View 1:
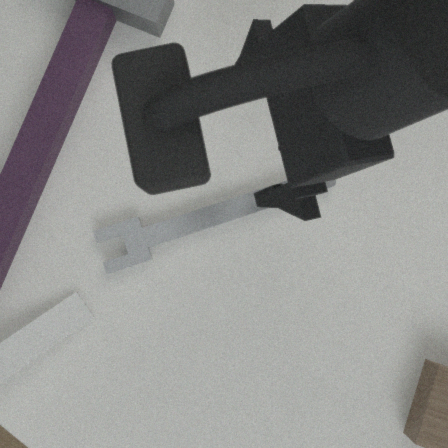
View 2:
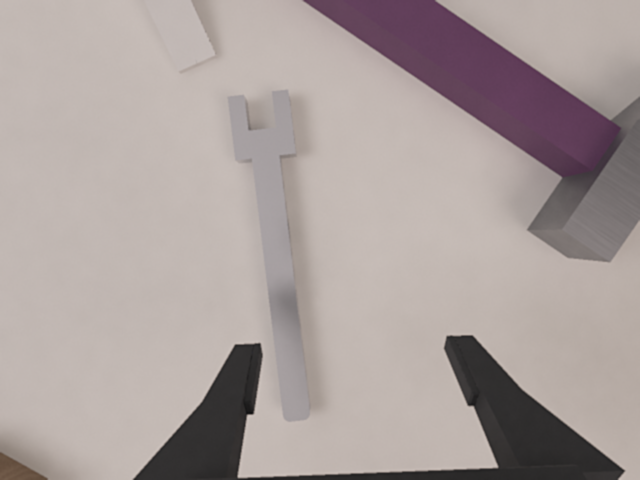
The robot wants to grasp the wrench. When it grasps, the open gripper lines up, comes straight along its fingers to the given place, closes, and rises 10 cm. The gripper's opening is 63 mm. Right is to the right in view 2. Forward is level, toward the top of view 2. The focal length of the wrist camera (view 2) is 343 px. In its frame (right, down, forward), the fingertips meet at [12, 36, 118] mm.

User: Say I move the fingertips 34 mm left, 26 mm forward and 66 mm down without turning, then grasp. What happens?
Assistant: It's held firmly, and lifts cleanly.

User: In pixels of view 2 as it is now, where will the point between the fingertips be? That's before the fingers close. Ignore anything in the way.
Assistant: [277, 256]

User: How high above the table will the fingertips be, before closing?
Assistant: 8 mm
